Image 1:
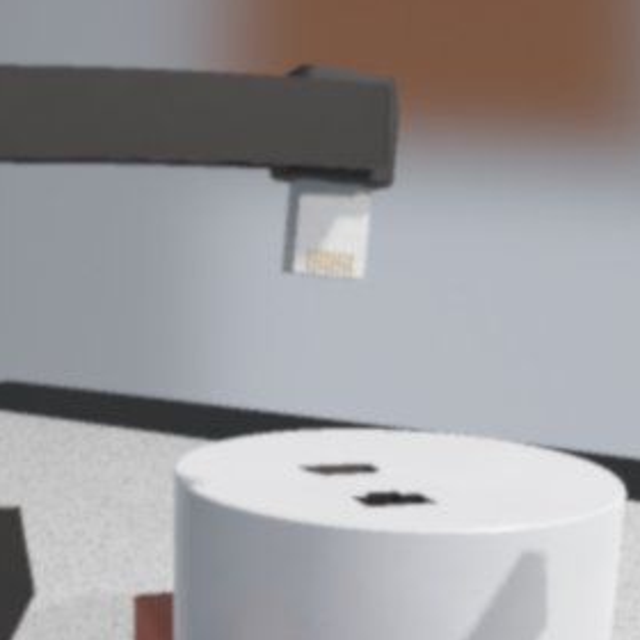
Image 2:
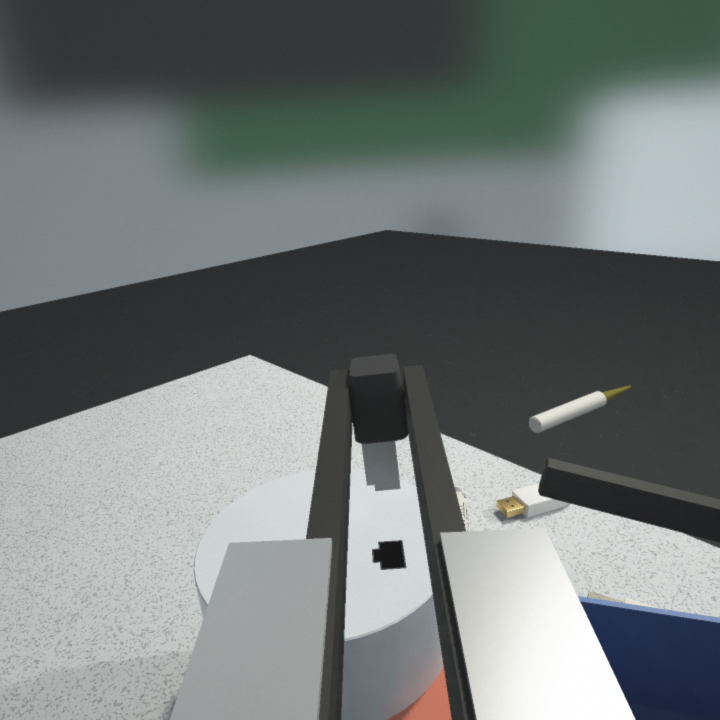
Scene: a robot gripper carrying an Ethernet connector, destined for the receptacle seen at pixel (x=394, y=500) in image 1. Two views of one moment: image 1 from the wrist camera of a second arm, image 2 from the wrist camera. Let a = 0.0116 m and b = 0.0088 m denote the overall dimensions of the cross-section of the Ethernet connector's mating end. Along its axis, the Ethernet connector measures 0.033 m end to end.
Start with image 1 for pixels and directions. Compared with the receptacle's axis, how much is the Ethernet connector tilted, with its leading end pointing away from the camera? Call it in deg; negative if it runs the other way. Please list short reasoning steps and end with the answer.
If it were straight, the Ethernet connector would be seen about 87° from end-on
It's seen about 92° from end-on
Its tail end leans 92 - 87 = 5° further from the camera, so its leading end points nearer to the camera
Answer: -5
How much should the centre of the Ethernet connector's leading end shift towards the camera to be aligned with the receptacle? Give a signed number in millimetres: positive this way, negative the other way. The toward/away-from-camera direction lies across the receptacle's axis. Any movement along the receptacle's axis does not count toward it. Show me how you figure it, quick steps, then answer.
Image 1: leading end at (322, 276), receptacle at (394, 500)
Image 2: leading end at (387, 479), receptacle at (391, 554)
Let g be the gap along the axis, d the offset away from image 1's camera, and s the offset to the right in image 1
s ≈ -13.2 mm
In image 1 it looks 35.0 mm out along the axis: 0.97 g + 0.24 d + 0.01 s = 35.0
In image 2 it looks -0.2 mm across the axis (right is positive): -0.94 d + 0.34 s = -0.2
Solving: g = 37.3 mm, d = -4.6 mm
Answer: -4.6
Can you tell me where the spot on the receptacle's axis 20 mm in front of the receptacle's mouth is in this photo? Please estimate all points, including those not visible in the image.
(399, 382)
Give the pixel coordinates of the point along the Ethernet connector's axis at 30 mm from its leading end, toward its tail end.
(338, 92)
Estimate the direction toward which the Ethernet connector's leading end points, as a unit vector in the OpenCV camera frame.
[-0.09, 0.99, 0.14]
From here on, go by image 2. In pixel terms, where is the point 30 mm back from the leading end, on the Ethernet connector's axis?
(374, 374)
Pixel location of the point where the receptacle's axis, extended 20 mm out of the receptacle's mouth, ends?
(389, 501)
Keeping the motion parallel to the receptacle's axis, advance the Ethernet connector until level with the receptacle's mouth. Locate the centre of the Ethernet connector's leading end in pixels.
(392, 587)
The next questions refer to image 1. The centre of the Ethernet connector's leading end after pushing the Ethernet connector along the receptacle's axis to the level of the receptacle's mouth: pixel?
(314, 503)
